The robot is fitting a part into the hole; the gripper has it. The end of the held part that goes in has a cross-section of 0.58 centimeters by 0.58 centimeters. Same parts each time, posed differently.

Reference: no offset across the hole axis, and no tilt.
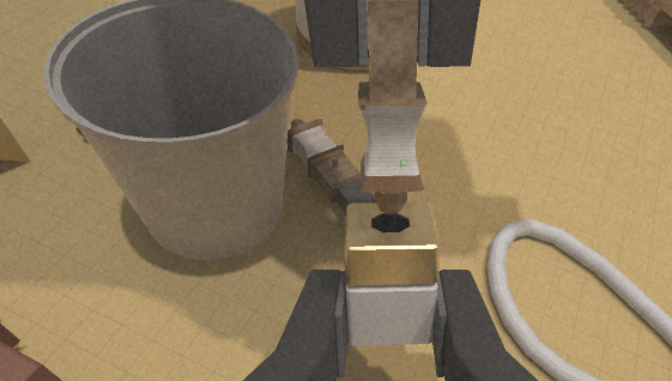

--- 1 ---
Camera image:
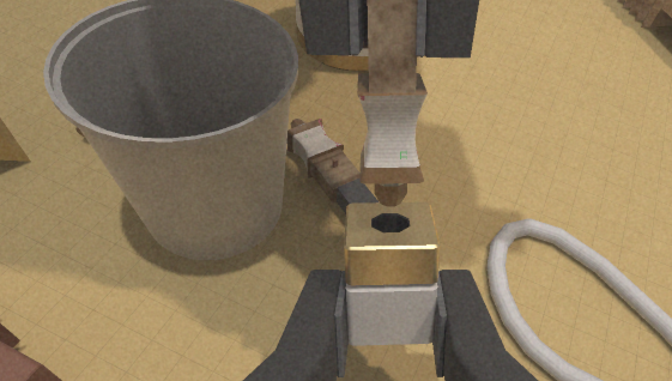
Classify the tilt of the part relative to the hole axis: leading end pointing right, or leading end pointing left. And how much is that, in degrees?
0 degrees
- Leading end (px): [390, 201]

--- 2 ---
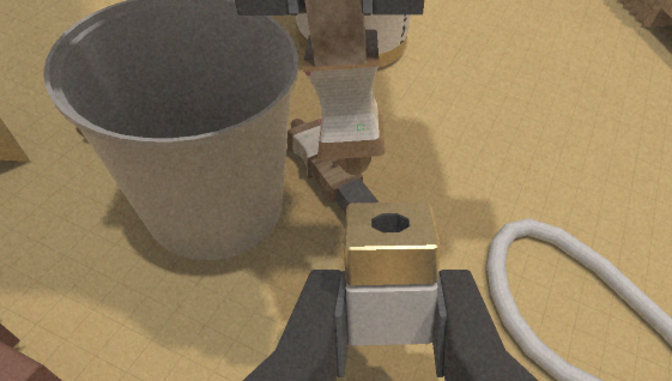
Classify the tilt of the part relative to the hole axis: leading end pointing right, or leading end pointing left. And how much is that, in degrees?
3 degrees right
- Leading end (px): [355, 168]

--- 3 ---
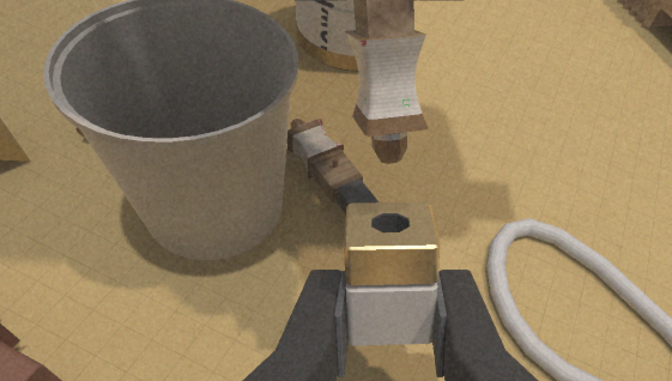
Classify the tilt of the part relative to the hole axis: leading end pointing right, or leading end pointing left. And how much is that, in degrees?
3 degrees right
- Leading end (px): [390, 159]

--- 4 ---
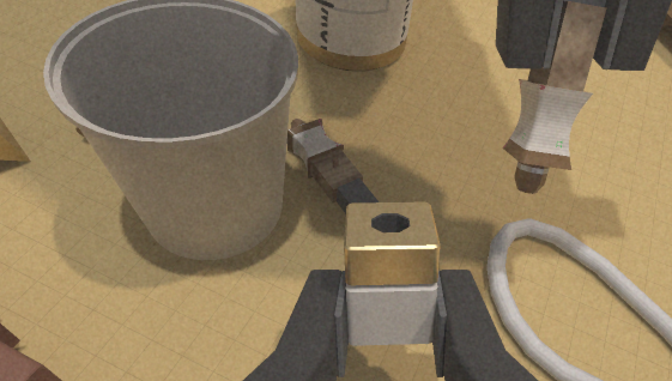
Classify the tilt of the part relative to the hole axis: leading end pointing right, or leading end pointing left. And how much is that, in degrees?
7 degrees left
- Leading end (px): [526, 190]

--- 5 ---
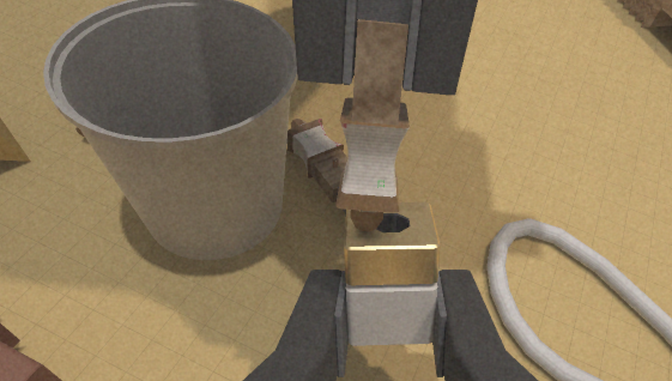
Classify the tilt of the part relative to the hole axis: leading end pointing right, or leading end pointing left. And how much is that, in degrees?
5 degrees left
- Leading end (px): [365, 226]
